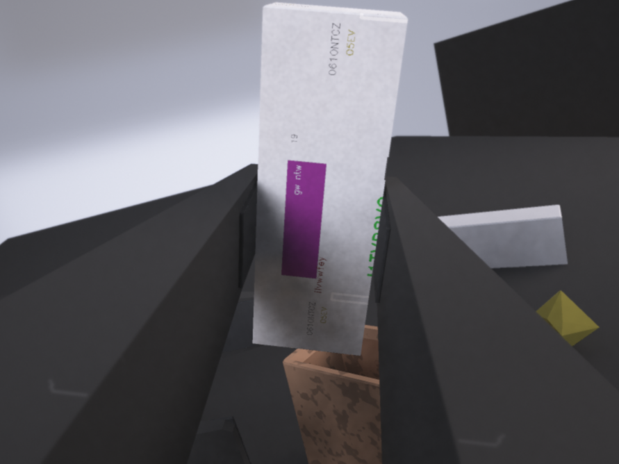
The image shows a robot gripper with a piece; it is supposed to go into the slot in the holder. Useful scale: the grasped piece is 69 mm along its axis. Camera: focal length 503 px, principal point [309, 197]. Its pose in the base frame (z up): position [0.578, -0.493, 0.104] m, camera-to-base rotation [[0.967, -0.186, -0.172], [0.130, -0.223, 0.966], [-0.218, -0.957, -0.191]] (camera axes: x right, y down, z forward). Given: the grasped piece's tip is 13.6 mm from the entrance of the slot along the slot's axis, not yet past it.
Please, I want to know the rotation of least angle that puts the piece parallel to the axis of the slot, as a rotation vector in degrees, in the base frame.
[-10, -18, 0]

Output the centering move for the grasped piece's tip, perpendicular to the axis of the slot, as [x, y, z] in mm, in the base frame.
[8.4, 13.9, 0.0]

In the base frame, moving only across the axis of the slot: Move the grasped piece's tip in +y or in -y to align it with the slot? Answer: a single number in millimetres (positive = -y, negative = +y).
-14

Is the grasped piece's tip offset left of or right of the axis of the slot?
left

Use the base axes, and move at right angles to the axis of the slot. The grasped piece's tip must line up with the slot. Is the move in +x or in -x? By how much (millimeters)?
+x, 8 mm

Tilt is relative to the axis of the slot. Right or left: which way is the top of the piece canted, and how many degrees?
Right, 16 degrees

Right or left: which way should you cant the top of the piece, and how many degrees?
Left, 16 degrees

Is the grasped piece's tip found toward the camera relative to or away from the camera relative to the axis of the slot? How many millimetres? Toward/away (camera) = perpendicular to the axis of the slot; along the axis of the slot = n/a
toward, 12 mm

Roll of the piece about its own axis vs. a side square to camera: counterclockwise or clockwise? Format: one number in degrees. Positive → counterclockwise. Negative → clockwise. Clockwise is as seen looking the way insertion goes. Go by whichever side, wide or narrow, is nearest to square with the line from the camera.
-2

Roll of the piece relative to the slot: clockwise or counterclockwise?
counterclockwise

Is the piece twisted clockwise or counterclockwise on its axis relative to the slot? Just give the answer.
counterclockwise

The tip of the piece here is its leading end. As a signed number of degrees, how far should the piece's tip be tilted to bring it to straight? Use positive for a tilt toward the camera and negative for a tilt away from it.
+14°

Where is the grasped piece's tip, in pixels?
[308, 331]

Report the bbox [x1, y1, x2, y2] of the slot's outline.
[299, 327, 420, 376]

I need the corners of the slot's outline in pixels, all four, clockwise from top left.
[299, 356], [335, 327], [420, 340], [388, 376]

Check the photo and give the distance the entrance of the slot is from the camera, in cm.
13.6 cm

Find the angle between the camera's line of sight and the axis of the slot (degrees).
61°

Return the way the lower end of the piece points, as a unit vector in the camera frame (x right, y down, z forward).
[-0.07, 0.91, 0.40]

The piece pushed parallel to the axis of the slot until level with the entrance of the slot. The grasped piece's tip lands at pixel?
[321, 384]

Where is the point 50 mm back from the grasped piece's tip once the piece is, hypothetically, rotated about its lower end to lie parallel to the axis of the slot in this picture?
[256, 116]
